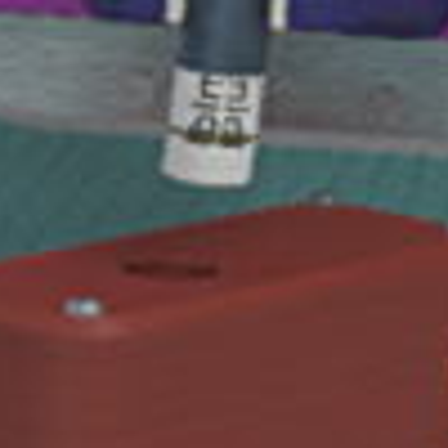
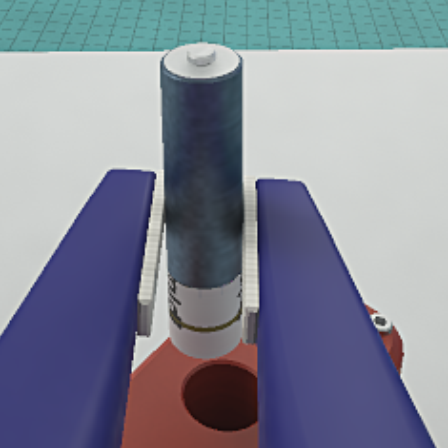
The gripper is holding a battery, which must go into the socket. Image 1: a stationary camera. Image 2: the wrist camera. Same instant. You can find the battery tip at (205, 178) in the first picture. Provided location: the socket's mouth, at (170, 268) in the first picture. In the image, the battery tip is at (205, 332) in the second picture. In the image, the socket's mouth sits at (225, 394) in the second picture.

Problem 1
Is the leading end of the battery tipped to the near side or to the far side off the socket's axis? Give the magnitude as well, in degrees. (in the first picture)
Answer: 0°

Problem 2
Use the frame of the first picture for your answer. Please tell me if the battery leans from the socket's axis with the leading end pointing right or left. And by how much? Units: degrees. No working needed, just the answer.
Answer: Left, 4°

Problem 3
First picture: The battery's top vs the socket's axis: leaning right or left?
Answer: Right

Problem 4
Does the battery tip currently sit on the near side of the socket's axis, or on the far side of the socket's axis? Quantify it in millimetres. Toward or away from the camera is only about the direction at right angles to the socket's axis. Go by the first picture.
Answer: Near side, 1 mm

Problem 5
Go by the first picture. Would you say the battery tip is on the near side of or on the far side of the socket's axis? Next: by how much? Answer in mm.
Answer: Near side, 1 mm

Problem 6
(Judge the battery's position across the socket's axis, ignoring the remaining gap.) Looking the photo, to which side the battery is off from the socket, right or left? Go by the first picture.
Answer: Right

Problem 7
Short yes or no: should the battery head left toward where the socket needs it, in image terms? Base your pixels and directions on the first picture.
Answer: Yes

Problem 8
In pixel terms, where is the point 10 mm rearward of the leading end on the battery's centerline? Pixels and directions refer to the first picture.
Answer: (217, 92)

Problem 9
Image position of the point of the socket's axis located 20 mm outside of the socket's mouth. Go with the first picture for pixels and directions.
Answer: (183, 98)

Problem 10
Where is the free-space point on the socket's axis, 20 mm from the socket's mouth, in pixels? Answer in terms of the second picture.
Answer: (233, 285)

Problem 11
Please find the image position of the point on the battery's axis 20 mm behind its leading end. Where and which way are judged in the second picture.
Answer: (204, 218)

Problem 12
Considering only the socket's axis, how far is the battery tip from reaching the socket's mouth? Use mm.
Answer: 11 mm

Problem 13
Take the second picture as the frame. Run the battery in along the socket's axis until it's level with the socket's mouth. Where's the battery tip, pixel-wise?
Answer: (202, 391)

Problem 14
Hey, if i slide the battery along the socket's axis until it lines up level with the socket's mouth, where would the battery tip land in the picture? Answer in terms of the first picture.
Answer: (198, 270)
